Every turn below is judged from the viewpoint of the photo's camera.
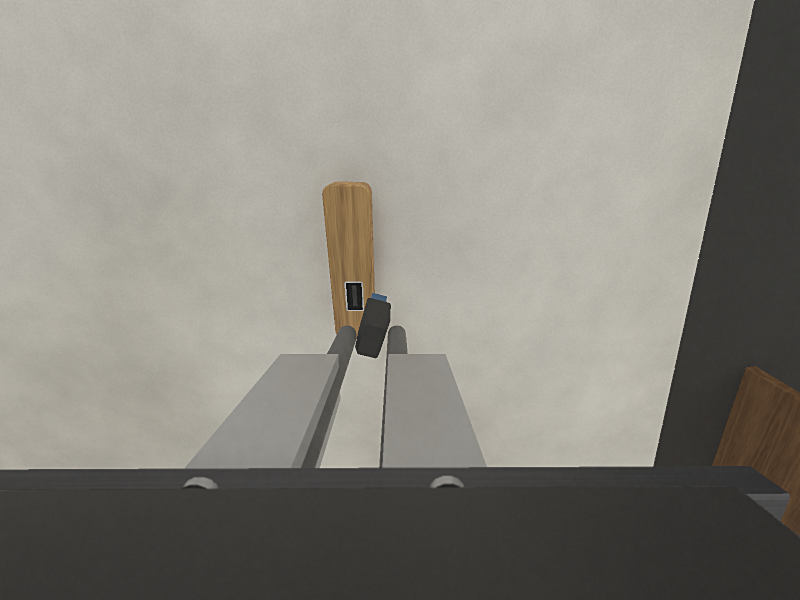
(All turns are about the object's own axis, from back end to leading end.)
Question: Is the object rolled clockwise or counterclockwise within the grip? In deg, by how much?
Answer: 16° clockwise
